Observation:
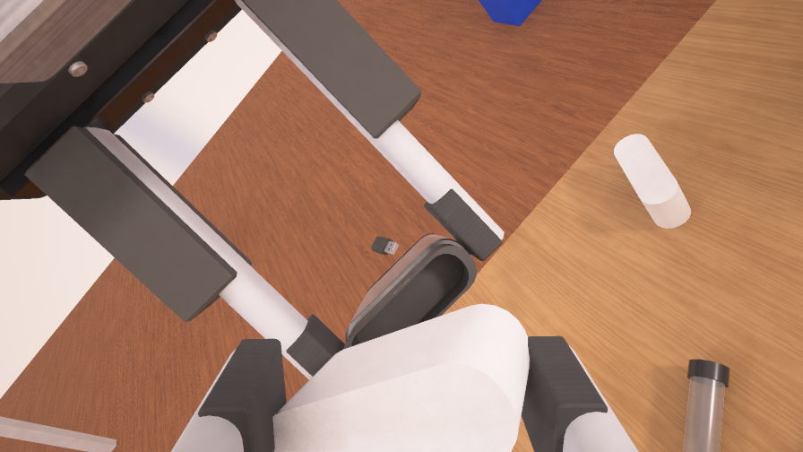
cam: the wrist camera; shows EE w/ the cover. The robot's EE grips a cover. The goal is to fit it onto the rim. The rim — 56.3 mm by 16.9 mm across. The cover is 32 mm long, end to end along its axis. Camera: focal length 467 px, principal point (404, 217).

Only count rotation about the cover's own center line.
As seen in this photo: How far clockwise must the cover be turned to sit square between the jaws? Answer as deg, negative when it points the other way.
27
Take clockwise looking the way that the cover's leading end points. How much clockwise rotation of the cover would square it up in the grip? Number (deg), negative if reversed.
27
